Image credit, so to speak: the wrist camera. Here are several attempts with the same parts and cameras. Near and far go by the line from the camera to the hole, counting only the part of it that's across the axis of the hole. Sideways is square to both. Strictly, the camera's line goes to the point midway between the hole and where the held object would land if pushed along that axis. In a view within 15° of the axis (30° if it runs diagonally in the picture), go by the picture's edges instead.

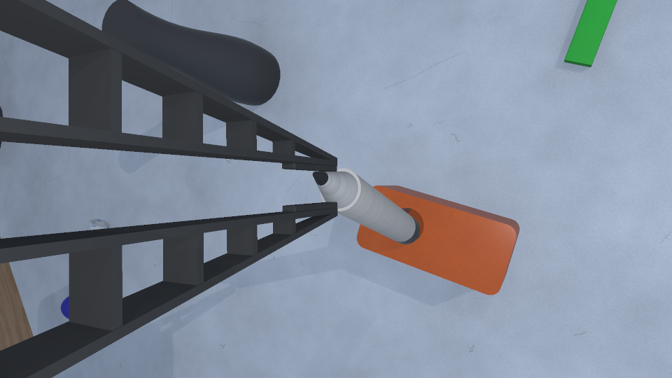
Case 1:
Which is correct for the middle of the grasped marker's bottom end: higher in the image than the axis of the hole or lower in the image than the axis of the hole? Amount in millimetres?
Lower, 2 mm
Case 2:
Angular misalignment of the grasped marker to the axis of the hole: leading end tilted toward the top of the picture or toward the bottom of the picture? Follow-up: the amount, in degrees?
Down, 13°
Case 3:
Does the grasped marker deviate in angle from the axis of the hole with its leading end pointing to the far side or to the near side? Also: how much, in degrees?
Far side, 7°
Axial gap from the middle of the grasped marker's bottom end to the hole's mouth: 3 mm

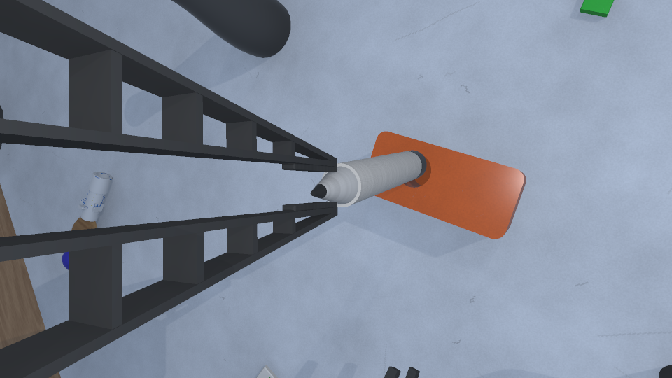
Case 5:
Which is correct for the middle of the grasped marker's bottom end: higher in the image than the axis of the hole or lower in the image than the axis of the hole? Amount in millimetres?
Higher, 3 mm
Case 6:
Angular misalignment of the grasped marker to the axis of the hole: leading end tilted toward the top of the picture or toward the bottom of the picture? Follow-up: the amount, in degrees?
Up, 7°
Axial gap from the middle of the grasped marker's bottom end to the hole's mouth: 2 mm

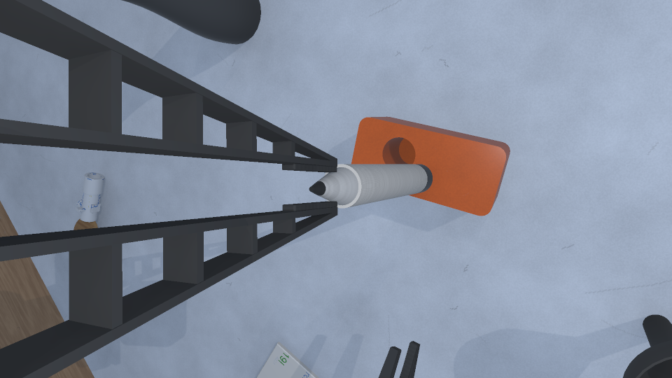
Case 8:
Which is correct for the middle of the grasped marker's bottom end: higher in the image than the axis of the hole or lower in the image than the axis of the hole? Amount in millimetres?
Lower, 15 mm
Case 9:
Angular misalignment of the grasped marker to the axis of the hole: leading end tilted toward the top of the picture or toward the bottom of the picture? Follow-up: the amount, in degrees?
Down, 7°
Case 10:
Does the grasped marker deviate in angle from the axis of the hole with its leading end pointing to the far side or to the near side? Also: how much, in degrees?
0°
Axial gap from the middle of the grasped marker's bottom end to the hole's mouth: 2 mm

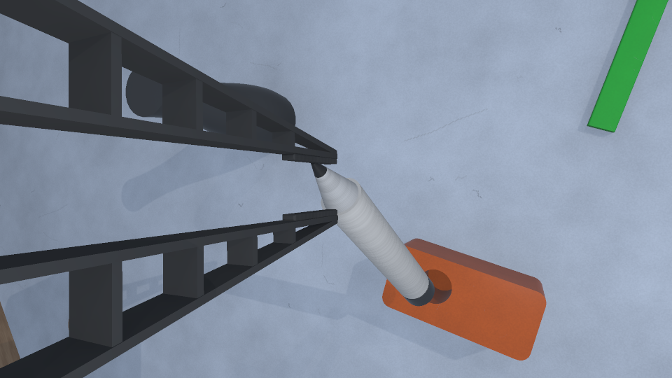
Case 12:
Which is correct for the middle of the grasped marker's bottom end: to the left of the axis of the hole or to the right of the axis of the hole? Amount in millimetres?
Left, 3 mm
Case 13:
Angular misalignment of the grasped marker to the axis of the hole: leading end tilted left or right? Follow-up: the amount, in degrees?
Right, 7°
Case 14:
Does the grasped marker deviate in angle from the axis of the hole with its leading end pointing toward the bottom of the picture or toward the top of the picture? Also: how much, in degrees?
Down, 33°
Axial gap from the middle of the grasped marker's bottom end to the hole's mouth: 22 mm

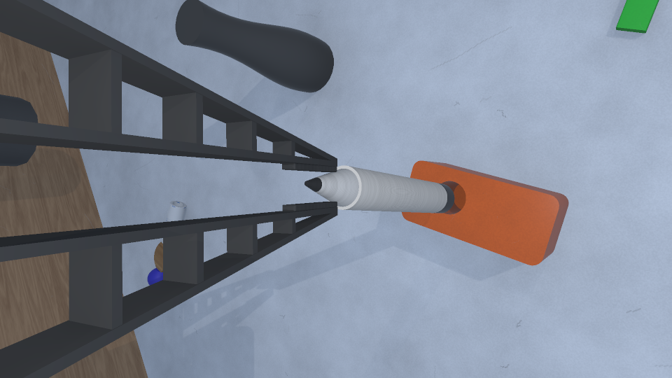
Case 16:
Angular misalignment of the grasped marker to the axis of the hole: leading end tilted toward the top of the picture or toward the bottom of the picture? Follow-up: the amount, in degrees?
Down, 4°
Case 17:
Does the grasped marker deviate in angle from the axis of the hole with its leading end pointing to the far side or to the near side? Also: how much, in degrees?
Far side, 1°
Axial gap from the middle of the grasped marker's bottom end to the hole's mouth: 17 mm

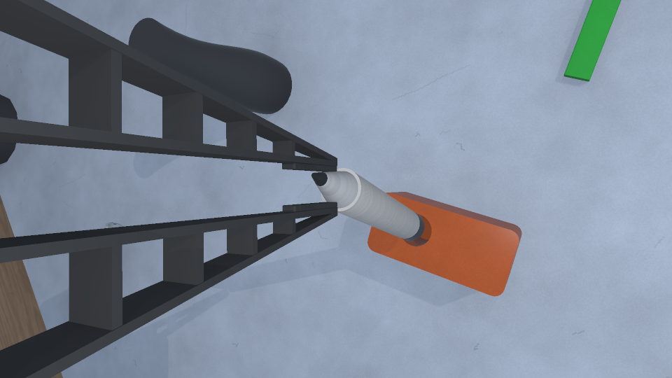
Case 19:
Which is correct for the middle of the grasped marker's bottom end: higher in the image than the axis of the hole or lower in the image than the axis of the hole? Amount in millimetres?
Higher, 2 mm
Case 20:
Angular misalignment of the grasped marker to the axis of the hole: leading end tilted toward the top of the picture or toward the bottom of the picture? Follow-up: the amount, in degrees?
Down, 12°
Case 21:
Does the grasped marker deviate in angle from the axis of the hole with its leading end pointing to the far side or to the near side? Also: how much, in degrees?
Far side, 5°
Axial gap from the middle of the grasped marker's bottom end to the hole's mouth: 17 mm

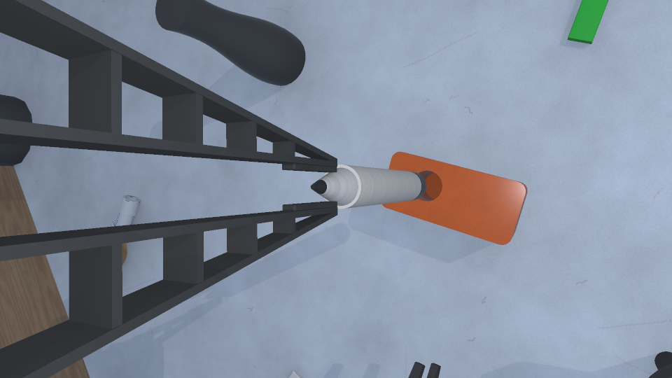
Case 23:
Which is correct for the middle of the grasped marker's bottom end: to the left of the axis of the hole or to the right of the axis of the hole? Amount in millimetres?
0 mm
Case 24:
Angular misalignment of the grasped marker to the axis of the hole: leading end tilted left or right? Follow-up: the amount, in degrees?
0°
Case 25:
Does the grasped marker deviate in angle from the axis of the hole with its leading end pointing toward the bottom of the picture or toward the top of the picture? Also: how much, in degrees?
0°
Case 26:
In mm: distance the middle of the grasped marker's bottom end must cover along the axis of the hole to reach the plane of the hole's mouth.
Unclear when looking along the axis: probably 25 to 51 mm. A look from the side would settle it.
